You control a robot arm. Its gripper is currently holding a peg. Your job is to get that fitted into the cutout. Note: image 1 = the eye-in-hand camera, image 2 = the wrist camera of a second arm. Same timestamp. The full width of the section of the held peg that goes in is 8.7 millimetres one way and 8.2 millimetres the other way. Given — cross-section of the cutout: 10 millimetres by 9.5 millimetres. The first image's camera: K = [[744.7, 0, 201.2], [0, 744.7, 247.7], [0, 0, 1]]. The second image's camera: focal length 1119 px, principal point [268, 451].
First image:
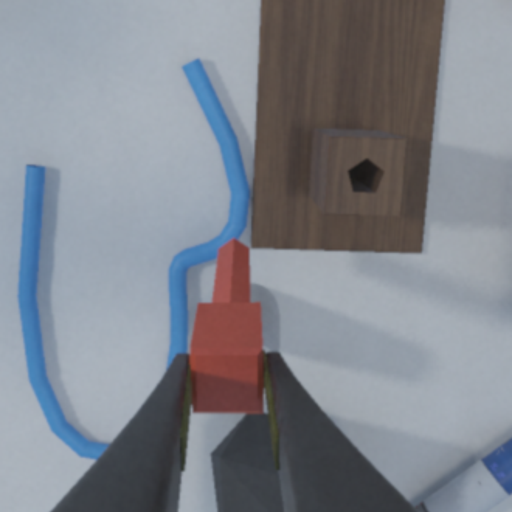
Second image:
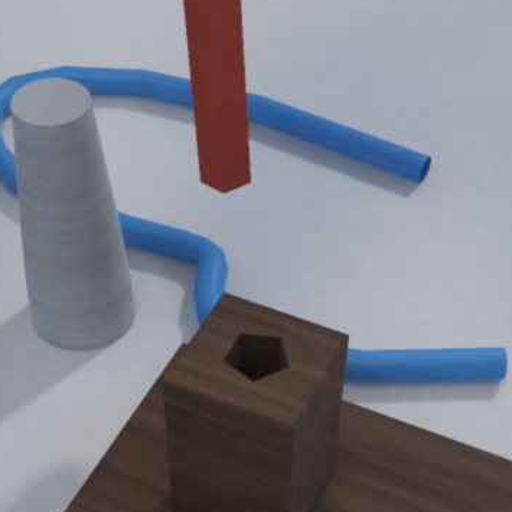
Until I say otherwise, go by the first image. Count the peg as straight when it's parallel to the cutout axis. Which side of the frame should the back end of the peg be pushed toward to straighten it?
Right
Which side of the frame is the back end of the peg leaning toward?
Left
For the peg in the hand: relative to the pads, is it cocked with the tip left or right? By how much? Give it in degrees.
2° right
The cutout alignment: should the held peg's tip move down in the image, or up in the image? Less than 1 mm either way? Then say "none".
up
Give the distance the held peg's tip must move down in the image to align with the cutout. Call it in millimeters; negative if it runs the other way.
-21.1
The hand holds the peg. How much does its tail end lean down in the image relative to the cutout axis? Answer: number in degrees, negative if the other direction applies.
4
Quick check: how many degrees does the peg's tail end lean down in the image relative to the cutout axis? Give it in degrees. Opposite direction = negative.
4
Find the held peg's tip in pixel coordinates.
[234, 253]
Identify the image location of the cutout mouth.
[365, 177]
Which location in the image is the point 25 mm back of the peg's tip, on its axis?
[232, 283]
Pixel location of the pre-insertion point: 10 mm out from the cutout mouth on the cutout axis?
[372, 181]
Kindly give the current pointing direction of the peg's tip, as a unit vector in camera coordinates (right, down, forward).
[0.06, -0.28, 0.96]
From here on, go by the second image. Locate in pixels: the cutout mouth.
[257, 355]
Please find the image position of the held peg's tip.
[226, 177]
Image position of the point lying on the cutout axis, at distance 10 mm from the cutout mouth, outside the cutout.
[258, 308]
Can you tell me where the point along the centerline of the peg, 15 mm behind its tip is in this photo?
[220, 99]
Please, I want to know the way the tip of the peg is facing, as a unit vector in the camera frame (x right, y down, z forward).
[0.03, 0.66, 0.75]
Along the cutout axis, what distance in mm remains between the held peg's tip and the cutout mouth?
0.5 mm
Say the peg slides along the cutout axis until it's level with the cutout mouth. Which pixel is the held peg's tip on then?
[226, 180]
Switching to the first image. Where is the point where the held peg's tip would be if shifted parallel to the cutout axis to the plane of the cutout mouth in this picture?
[234, 252]
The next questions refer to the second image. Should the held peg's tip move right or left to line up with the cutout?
right
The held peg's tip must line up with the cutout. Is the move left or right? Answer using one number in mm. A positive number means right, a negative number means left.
5.0
